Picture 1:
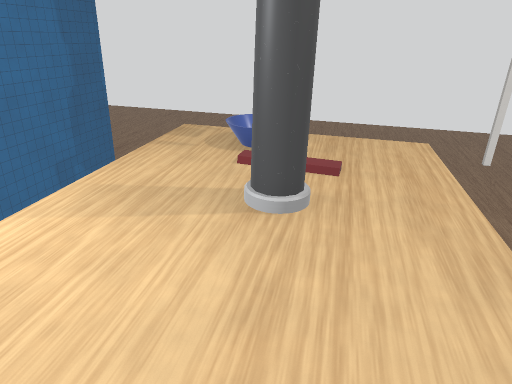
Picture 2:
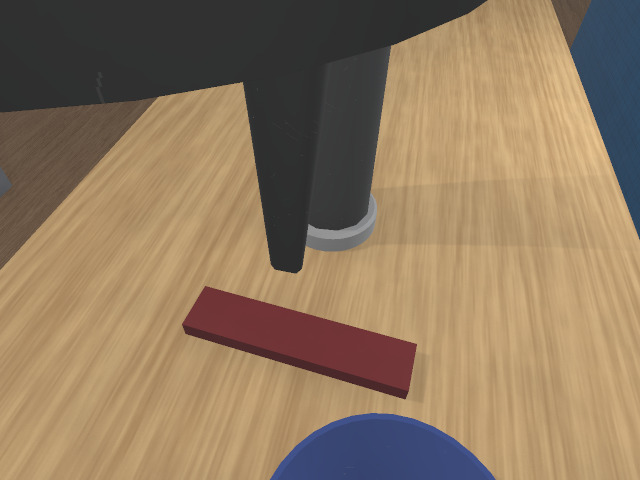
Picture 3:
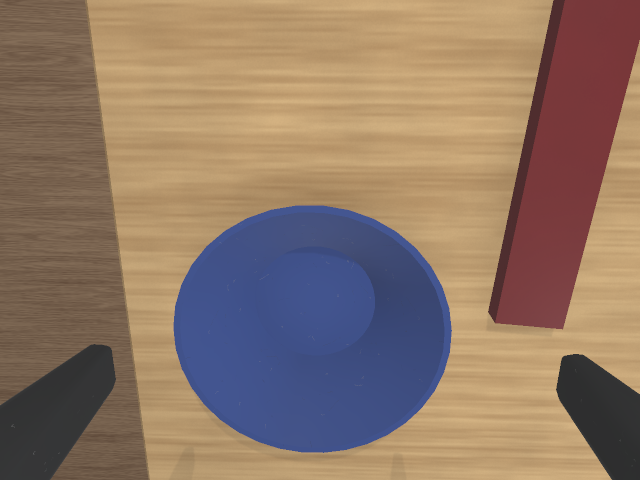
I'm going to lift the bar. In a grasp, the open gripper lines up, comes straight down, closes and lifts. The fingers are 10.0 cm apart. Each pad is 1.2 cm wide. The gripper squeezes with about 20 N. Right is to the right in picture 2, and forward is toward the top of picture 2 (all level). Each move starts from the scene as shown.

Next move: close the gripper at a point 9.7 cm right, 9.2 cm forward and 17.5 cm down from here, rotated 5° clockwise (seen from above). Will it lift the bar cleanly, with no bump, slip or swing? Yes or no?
No

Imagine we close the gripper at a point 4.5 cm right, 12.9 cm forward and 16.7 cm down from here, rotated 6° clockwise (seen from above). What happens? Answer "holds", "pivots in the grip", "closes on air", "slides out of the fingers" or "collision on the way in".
holds

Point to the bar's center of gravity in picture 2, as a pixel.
(298, 338)
